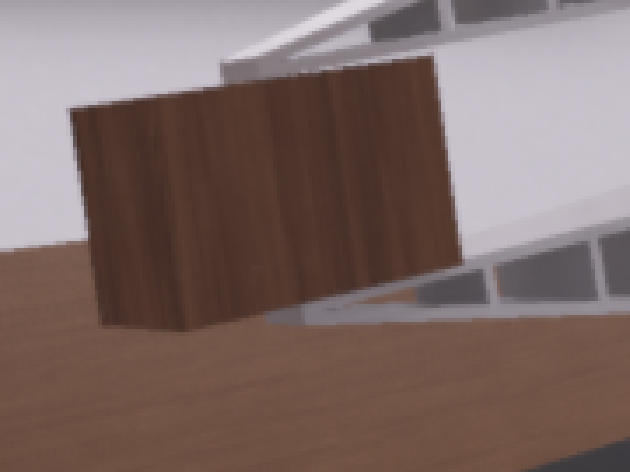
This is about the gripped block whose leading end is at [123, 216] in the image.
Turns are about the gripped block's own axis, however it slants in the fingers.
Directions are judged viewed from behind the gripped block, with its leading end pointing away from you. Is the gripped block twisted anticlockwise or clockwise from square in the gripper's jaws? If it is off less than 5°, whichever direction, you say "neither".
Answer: neither
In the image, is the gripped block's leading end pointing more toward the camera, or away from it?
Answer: Toward
